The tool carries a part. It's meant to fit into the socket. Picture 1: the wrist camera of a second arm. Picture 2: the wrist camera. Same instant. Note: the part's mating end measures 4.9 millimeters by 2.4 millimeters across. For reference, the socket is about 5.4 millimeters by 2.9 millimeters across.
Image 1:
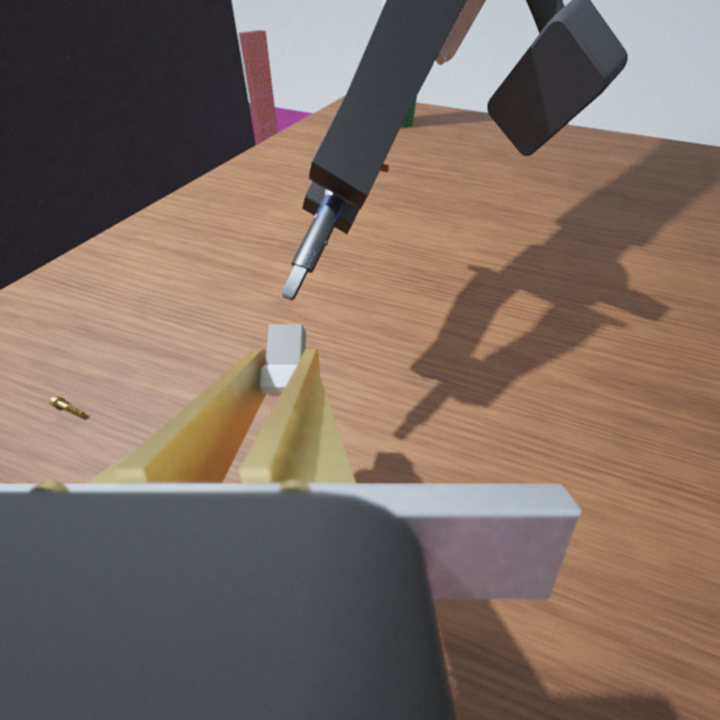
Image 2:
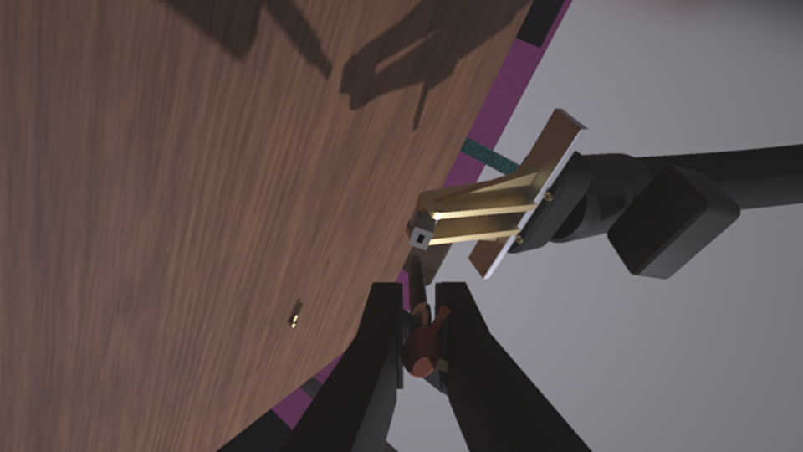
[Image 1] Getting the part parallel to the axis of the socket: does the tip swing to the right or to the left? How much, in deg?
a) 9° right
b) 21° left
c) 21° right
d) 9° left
c
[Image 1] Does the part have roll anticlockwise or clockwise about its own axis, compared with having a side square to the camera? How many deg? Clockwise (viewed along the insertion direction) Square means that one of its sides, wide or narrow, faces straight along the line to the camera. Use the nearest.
Hard to tell from this view: somewhere between 35° clockwise and 0°. A closer look or another angle would help.
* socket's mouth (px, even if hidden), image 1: [288, 329]
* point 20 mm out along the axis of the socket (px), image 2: [414, 268]
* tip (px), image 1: [287, 298]
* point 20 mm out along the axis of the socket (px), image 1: [291, 280]
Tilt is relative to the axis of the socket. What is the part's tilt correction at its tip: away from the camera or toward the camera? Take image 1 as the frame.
The tip needs 9° toward the camera.
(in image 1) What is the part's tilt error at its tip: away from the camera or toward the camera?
The tip is off by 9° away from the camera.
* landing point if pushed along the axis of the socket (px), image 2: [418, 240]
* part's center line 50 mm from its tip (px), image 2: [419, 319]
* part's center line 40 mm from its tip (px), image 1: [329, 211]
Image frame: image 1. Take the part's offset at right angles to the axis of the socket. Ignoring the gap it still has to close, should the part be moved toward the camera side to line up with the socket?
Yes
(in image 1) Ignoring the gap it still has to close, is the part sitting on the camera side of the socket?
No
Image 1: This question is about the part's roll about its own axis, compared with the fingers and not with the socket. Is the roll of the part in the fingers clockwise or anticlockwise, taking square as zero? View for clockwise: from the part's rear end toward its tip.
clockwise
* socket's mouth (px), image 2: [420, 238]
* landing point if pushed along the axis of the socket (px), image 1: [285, 329]
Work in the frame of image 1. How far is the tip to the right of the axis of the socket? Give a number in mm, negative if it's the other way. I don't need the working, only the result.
-1.2
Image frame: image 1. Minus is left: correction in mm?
1.2 mm
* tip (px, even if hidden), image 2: [414, 258]
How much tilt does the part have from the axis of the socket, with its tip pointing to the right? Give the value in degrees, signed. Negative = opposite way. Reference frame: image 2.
-7
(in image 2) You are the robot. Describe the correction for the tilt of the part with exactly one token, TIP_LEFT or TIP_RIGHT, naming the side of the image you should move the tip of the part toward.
TIP_RIGHT
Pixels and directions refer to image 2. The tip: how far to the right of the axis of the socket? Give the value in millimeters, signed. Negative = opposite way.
-0.7
